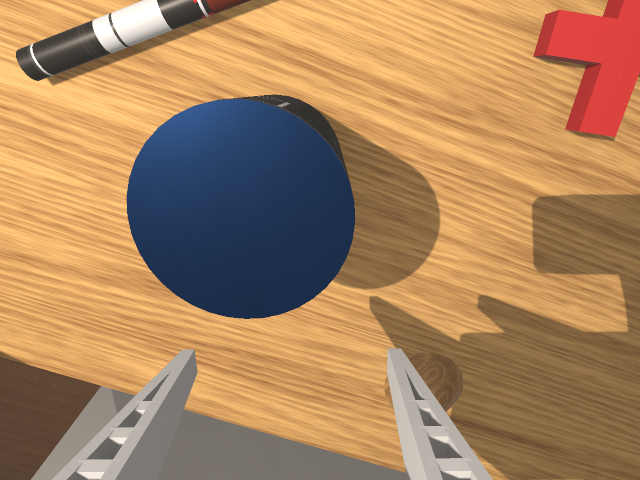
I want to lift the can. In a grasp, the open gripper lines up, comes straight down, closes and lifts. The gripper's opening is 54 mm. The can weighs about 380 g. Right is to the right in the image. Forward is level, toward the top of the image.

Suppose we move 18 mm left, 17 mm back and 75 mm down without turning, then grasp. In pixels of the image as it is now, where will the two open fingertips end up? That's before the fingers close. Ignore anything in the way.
[208, 292] and [324, 291]

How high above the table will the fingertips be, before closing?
65 mm

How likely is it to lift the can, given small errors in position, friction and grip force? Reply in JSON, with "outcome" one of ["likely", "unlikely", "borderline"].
{"outcome": "unlikely"}

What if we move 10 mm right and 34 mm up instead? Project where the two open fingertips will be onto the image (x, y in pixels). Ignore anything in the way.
[195, 462] and [458, 461]

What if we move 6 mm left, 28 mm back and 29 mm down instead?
[210, 376] and [355, 375]

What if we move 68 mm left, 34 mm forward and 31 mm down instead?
[6, 214] and [170, 213]
